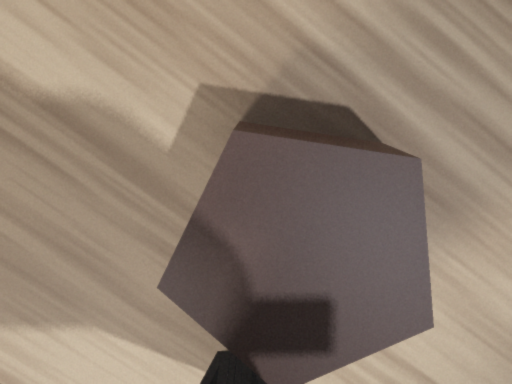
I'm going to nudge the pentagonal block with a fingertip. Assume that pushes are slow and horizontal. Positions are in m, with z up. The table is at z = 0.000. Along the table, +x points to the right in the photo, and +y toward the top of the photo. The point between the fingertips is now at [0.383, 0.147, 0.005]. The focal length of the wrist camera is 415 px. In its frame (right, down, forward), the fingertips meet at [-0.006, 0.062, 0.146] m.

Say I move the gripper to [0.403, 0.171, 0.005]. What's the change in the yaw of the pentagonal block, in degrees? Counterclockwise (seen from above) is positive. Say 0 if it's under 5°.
20
